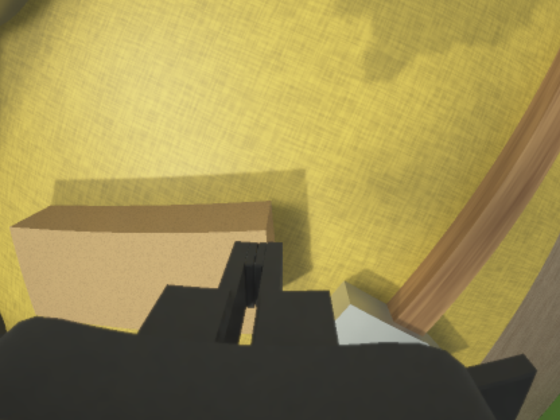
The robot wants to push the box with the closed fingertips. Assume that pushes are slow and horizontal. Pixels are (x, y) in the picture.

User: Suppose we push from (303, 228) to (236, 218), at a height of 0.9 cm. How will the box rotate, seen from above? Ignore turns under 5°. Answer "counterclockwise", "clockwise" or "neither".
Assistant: counterclockwise
